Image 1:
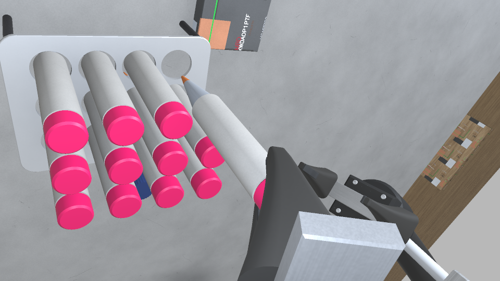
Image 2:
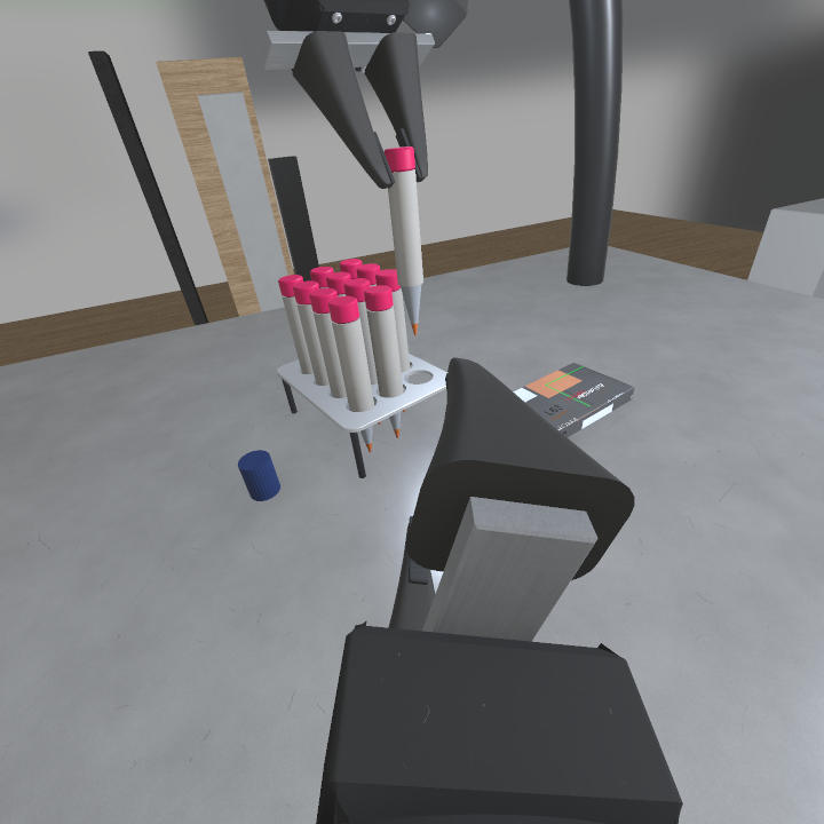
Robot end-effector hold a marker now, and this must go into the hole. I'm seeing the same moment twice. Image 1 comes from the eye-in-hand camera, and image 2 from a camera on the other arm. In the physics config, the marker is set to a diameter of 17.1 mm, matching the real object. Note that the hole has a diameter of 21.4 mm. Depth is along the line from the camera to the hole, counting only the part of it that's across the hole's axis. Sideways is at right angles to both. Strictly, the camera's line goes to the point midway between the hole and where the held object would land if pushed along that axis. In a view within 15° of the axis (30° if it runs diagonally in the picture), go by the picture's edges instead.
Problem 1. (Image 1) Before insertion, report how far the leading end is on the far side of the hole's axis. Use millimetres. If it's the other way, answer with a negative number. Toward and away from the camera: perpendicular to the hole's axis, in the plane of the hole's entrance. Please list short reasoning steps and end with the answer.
Image 1: leading end at (182, 77), hole at (176, 65)
Image 2: leading end at (415, 335), hole at (418, 377)
Let g be the gap along the axis, d the offset away from image 1's camera, and s the offset to the right in image 1
s ≈ -1.9 mm
In image 1 it looks 7.4 mm out along the axis: 0.52 g + 0.86 d + 0.01 s = 7.4
In image 2 it looks 29.8 mm out along the axis: 0.88 g - 0.47 d - 0.12 s = 29.8
Solving: g = 28.9 mm, d = -8.8 mm
Final answer: -8.8
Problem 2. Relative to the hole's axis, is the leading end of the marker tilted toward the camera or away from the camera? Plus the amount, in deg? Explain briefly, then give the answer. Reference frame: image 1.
If it were straight, the marker would be seen about 33° from end-on
It's seen about 33° from end-on
Its tail end leans 33 - 33 = 0°
Final answer: 0°
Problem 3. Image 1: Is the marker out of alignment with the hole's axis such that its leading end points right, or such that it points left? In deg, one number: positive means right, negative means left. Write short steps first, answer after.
Leading end at (182, 77)
50 mm back along its center line: (217, 120)
If it were straight, that would be at (216, 120)
The difference has a component of 0.2 px right
At about 1.98 px/mm, that's 0.2 / 1.98 = 0.1 mm
Its tail end leans asin(0.1 / 50) = 0° that way
Final answer: 0
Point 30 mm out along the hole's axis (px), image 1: (193, 85)
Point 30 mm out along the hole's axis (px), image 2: (415, 339)
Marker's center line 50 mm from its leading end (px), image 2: (409, 263)
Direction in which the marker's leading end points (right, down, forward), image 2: [0.09, 0.83, 0.55]
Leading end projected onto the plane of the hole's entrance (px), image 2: (418, 371)
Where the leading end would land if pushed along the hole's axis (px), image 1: (166, 57)
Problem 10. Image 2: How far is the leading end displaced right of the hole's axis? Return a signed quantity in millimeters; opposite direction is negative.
0.4
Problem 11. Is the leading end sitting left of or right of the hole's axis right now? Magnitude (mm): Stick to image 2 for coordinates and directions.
Right, 0.4 mm
